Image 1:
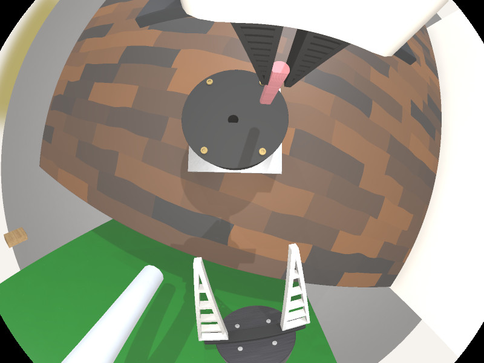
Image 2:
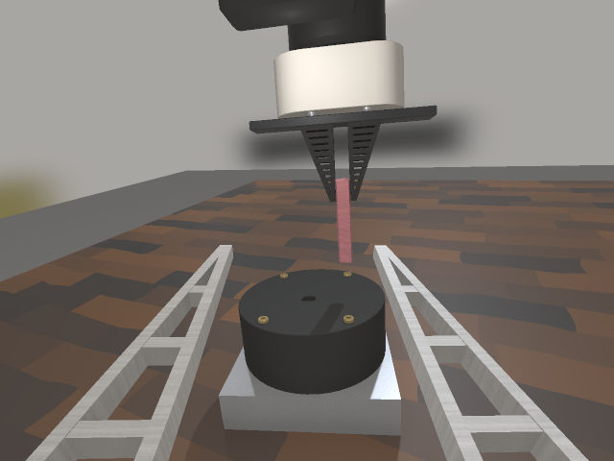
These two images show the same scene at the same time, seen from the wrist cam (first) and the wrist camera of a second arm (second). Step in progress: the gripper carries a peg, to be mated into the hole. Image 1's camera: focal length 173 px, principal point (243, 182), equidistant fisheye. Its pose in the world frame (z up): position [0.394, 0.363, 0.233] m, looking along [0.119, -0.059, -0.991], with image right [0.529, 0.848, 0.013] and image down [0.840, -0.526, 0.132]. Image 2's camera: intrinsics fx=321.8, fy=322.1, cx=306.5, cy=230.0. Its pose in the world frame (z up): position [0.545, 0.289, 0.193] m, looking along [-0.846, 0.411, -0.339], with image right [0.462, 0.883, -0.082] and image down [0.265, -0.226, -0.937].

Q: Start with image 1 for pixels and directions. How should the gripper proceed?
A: Swing the peg's rear end 8° away from the camera, pivoting on its tip. Shift the peg 28 mm left and 12 mm toward the camera. Then guide it straight in.

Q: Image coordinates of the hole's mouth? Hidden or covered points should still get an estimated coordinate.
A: (233, 119)

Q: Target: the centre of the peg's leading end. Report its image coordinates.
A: (265, 101)

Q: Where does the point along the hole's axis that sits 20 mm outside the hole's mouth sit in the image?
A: (232, 112)

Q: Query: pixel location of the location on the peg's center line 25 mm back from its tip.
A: (270, 91)

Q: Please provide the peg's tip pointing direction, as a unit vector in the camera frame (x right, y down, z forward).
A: [-0.01, -0.16, 0.99]

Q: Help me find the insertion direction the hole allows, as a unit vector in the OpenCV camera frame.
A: [-0.02, -0.03, 1.00]

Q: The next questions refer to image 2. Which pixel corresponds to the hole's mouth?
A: (308, 298)

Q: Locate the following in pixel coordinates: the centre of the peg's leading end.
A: (345, 260)

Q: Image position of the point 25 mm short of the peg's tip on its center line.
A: (344, 229)

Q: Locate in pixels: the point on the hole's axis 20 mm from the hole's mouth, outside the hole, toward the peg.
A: (306, 273)

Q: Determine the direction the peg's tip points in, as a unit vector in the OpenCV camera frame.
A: [0.08, 0.93, 0.37]

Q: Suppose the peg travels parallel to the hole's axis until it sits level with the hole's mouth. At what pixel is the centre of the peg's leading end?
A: (347, 292)

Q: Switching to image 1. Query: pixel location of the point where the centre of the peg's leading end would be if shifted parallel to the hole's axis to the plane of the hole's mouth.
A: (262, 111)
